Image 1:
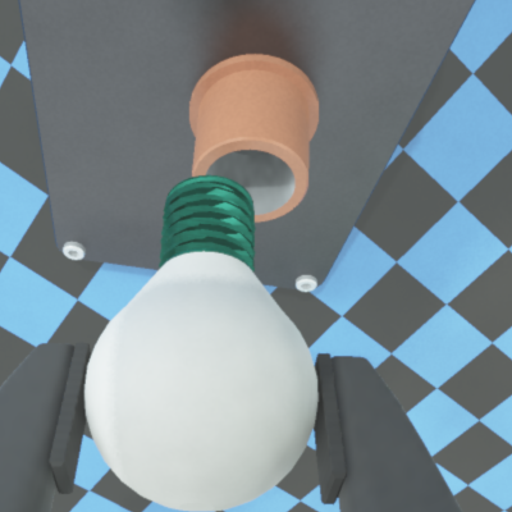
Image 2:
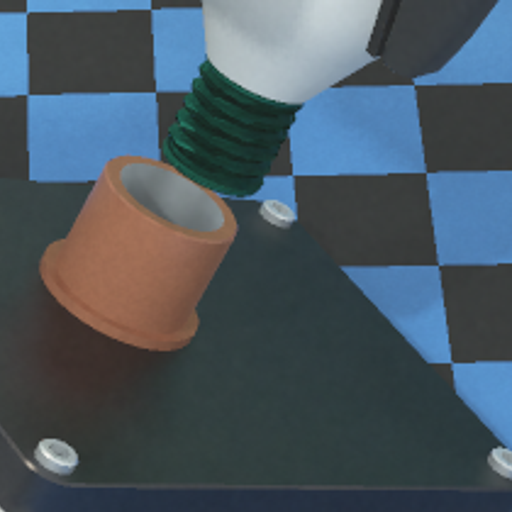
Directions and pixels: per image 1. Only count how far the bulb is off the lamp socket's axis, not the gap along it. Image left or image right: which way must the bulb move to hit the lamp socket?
Image right
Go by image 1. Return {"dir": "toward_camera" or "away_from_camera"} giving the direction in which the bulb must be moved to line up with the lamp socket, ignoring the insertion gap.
{"dir": "away_from_camera"}
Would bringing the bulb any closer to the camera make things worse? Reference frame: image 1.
Yes
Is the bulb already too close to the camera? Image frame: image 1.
Yes
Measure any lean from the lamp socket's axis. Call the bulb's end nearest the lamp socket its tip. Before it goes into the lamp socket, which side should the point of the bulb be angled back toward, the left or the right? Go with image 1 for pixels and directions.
It should be angled back toward the right.
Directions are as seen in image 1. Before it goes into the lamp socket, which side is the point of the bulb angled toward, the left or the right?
It's angled toward the left.
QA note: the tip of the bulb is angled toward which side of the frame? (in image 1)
Left
